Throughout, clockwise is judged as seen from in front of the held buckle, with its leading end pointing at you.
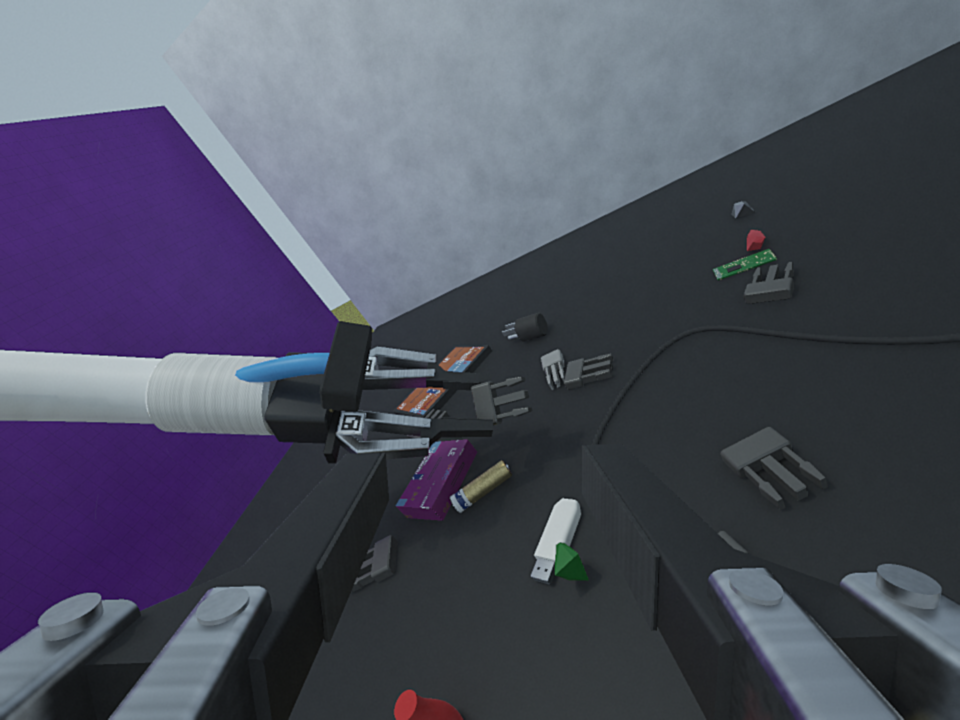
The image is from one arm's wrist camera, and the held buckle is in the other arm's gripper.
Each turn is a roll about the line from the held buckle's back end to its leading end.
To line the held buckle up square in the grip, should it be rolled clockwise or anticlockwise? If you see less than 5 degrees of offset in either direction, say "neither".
Clockwise
